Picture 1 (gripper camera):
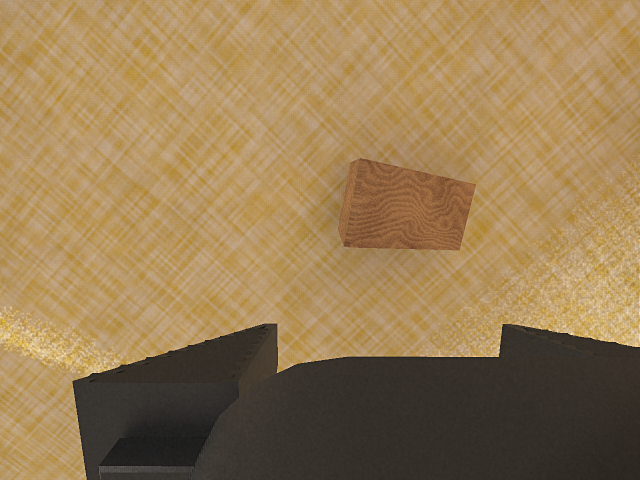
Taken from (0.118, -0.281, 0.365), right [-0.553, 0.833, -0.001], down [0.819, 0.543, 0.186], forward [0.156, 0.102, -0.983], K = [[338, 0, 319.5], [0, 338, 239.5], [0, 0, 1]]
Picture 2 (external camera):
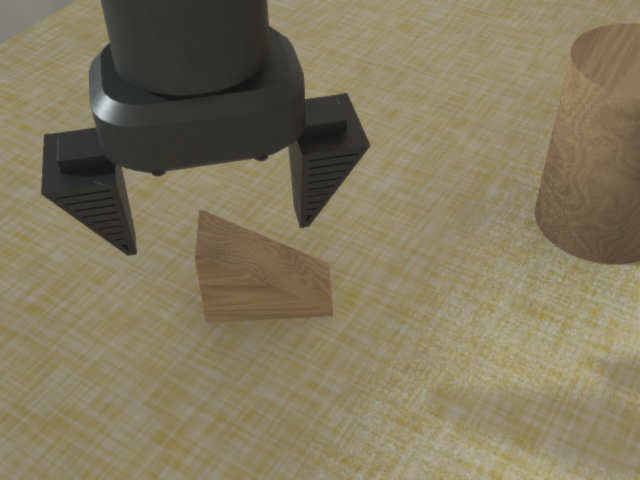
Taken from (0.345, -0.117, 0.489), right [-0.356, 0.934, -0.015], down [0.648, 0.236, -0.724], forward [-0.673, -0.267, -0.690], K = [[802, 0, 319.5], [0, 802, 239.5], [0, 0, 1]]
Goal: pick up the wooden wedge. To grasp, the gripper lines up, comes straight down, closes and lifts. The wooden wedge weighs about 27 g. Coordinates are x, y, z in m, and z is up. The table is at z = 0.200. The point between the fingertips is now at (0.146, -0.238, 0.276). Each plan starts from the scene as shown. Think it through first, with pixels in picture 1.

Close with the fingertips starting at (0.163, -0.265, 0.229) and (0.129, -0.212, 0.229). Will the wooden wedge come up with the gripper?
Open fingertips: (291, 289) and (441, 289)
Their height above the table: 0.029 m
Way in: clear.
Between the pads: nothing. They close 0.012 m to the side of it.
Answer: No.

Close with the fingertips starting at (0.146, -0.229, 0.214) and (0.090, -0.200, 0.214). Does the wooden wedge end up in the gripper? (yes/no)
Open fingertips: (379, 289) and (504, 223)
Their height above the table: 0.014 m
Way in: clear.
The fingers overlap it by 0.001 m from their tips.
They meet a corner or a slope.
That's too steep for friction to hold.
Answer: no

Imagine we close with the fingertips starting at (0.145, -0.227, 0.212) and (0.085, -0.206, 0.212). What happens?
Open fingertips: (383, 287) and (498, 207)
Their height above the table: 0.012 m
Way in: clear.
The fingers overlap it by 0.005 m from their tips.
They meet a corner or a slope.
That's too steep for friction to hold.
Answer: It slips out of the fingers as they lift.

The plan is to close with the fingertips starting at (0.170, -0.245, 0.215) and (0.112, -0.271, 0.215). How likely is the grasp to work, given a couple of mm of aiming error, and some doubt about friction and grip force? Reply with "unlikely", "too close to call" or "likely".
Open fingertips: (322, 311) and (346, 177)
Their height above the table: 0.015 m
Way in: a finger hits the wooden wedge at (361, 179).
Answer: unlikely

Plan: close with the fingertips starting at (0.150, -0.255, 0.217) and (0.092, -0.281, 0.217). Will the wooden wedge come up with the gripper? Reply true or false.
Open fingertips: (328, 267) and (354, 123)
Their height above the table: 0.017 m
Way in: clear.
The fingers overlap it by 0.025 m from their tips.
Width at the pads: 0.031 m
Once gripped, the pads press on it head-on.
Weight: about 27 g
Center of mass: (393, 206), 0.021 m horizontally from the middle of where it's gripped
The pads can hold that.
Answer: true

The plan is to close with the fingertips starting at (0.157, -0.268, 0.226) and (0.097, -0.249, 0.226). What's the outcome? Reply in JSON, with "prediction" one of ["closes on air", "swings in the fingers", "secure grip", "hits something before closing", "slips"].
Open fingertips: (293, 271) and (413, 176)
Their height above the table: 0.026 m
Way in: a finger hits the wooden wedge at (411, 170).
Answer: {"prediction": "hits something before closing"}

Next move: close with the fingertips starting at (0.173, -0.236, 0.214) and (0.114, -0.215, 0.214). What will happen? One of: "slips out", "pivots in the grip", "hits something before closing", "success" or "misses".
Open fingertips: (334, 326) and (445, 248)
Their height above the table: 0.014 m
Way in: clear.
The fingers overlap it by 0.003 m from their tips.
They meet a corner or a slope.
That's too steep for friction to hold.
Answer: slips out
